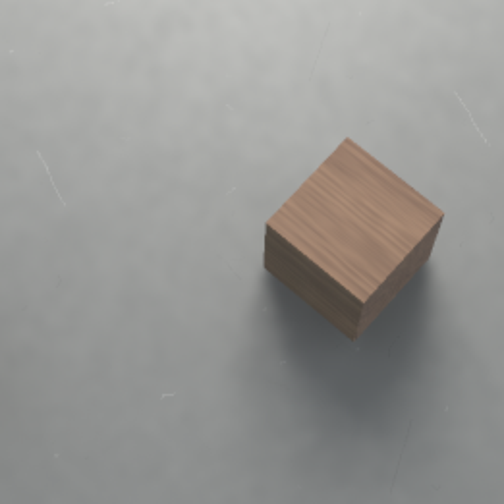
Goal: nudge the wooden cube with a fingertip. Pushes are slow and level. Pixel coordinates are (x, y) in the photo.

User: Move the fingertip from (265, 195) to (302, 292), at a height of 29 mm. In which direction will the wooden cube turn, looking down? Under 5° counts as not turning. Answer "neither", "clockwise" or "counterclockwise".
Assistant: counterclockwise
